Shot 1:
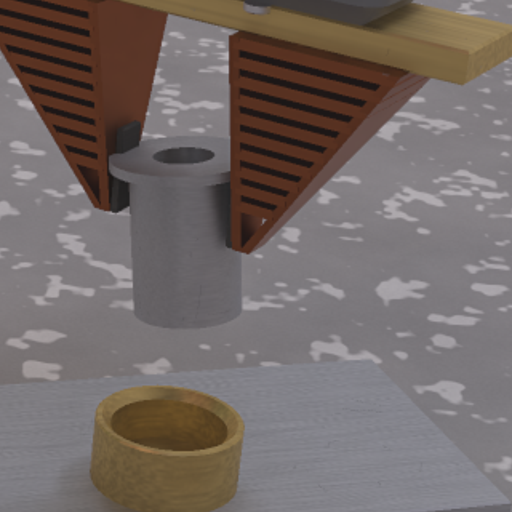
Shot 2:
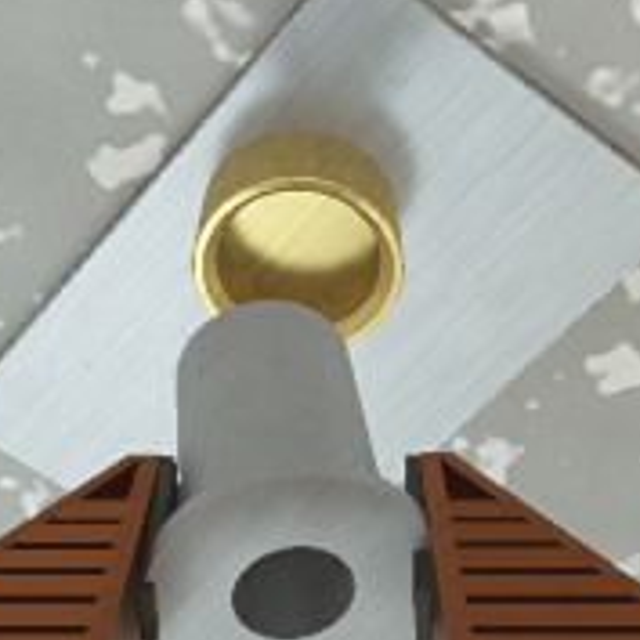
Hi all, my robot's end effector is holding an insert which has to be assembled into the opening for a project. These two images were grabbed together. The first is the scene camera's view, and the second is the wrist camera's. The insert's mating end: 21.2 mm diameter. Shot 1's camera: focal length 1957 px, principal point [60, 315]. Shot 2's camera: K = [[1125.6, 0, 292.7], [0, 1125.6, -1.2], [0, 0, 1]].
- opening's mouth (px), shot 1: [170, 418]
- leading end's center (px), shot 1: [187, 309]
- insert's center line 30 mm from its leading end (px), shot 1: [183, 162]
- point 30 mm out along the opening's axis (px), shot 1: [184, 284]
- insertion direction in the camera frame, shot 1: [-0.07, 0.91, 0.42]
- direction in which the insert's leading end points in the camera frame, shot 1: [0.05, 0.94, 0.35]
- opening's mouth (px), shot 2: [297, 270]
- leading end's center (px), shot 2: [263, 373]
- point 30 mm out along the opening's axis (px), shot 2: [292, 419]
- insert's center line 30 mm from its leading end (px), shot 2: [292, 582]
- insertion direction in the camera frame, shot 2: [0.03, -0.37, 0.93]
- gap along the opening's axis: 26.8 mm
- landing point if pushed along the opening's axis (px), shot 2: [273, 246]
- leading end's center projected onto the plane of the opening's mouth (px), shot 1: [174, 430]
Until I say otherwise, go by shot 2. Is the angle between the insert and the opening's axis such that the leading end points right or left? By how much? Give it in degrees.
left, 8°
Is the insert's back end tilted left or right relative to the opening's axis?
right
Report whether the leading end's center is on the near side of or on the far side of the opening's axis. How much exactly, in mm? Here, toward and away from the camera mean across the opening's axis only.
near side, 3.8 mm
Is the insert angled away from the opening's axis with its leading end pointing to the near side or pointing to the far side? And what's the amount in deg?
far side, 1°
